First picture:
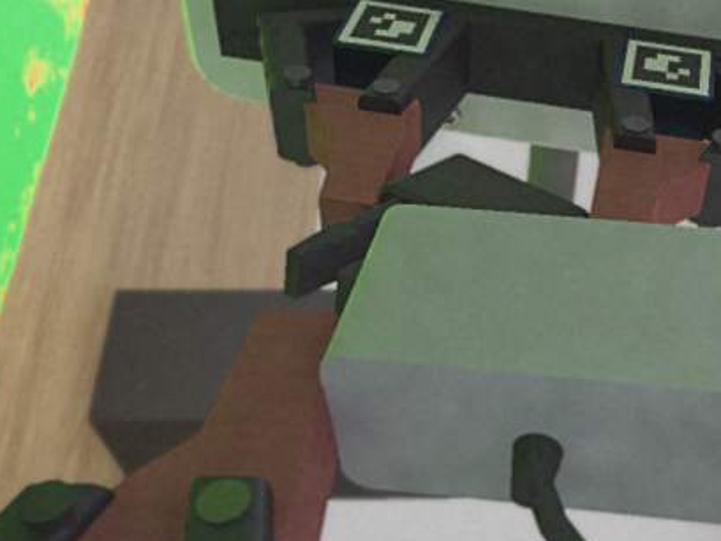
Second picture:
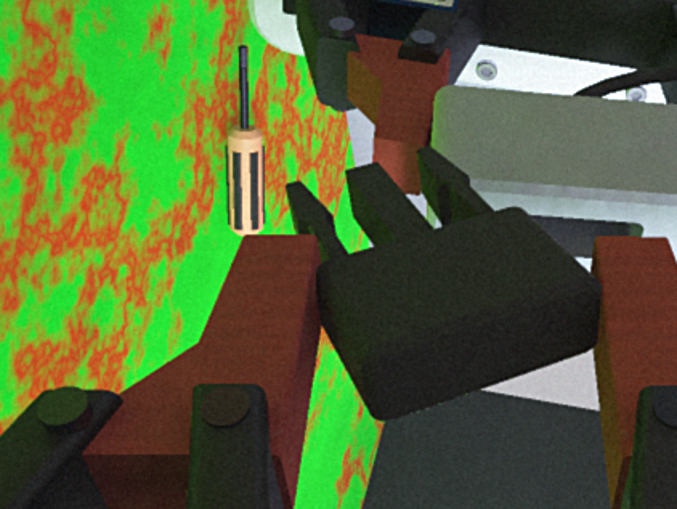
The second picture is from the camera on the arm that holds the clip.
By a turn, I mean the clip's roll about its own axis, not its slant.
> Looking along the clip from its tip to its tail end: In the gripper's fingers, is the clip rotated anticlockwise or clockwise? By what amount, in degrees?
5° clockwise
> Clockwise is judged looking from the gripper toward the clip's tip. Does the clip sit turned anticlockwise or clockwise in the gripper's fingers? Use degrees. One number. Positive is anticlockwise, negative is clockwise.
5
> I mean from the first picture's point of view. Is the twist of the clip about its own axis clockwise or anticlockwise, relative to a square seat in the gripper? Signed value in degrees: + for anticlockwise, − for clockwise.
-5
